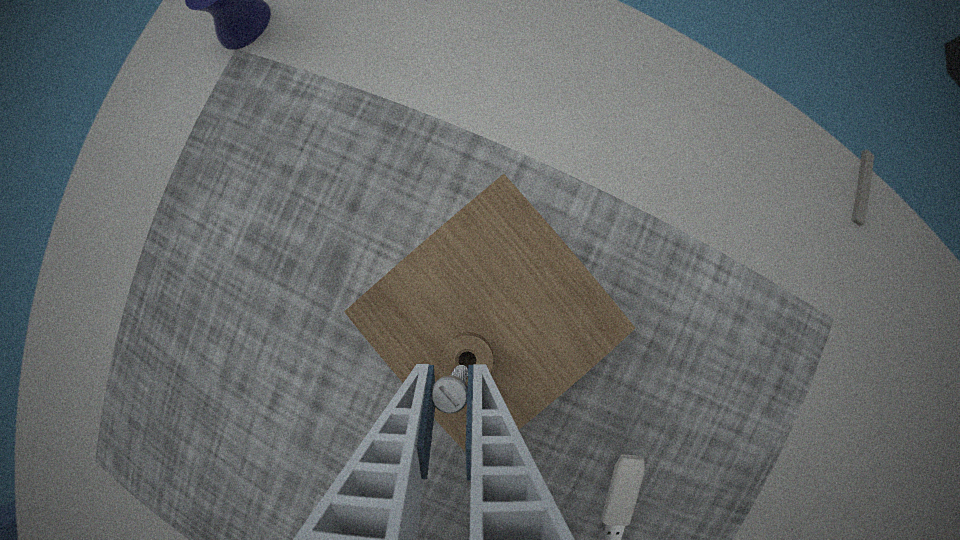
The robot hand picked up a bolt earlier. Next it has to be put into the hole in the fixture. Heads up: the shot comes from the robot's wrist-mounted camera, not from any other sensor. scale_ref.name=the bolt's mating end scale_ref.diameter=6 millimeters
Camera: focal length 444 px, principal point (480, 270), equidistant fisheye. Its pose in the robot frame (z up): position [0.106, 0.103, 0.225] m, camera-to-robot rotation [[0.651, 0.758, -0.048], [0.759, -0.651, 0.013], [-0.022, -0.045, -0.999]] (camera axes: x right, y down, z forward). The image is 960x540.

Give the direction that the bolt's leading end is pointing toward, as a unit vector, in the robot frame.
[0.02, 0.02, -1.00]
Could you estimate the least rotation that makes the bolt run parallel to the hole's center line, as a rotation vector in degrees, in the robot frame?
[-1, 1, 0]
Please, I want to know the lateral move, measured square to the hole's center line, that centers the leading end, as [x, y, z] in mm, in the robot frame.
[-0.8, 2.8, 0.0]
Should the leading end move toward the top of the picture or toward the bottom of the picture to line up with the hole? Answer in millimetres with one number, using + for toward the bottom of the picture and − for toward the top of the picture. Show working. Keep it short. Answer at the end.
Leading end at (461, 371), hole at (467, 360)
Gap along the axis ≈ 12.1 mm
Pushed straight in, it lands at (463, 366)
Its miss has a component of 5.7 px toward the bottom of the picture
Scale that way ≈ 2.36 px/mm
Offset = 5.7 / 2.36 = 2.4 mm
=> -2.4
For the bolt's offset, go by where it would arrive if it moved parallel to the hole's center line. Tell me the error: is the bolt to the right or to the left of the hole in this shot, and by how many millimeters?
To the left, 1.7 millimeters
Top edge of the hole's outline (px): (467, 351)
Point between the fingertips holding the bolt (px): (451, 381)
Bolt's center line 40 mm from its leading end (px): (449, 395)
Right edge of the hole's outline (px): (476, 361)
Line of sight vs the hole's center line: 10°
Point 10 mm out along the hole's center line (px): (465, 364)
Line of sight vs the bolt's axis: 12°
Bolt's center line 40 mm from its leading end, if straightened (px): (453, 395)
